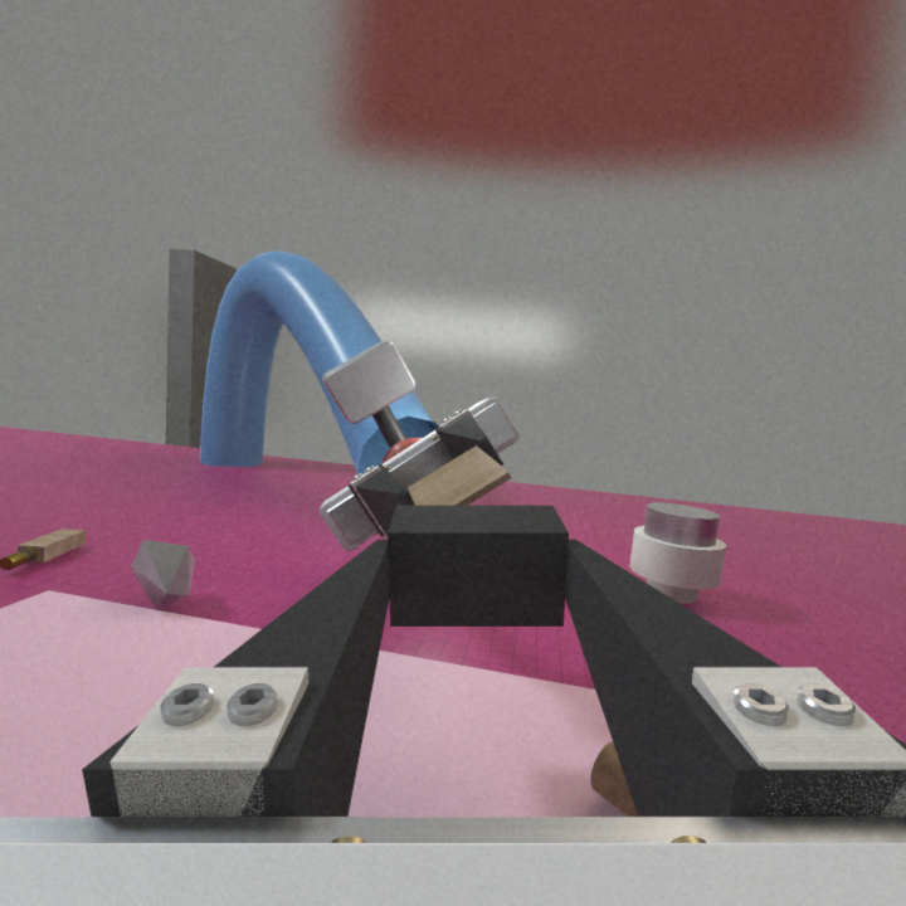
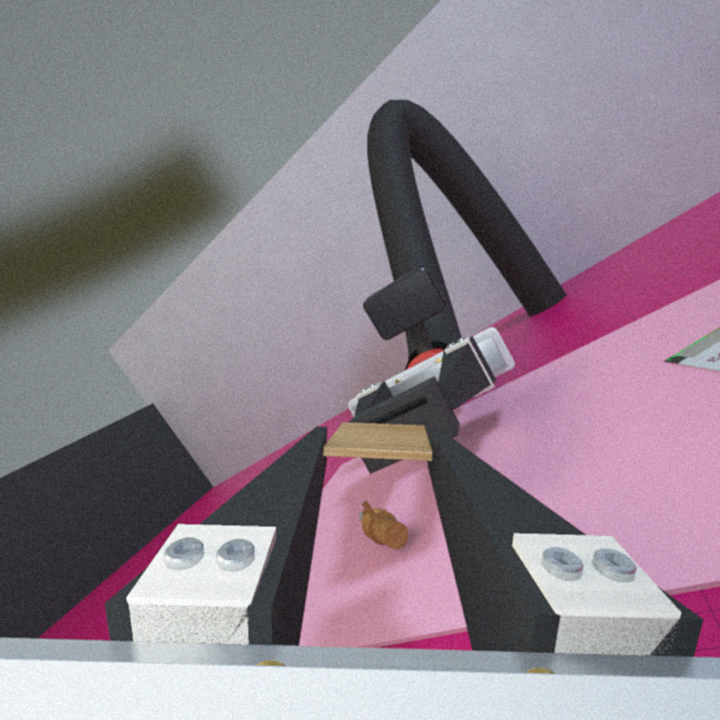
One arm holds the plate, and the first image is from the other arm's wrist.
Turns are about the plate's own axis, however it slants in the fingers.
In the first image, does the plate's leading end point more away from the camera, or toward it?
toward
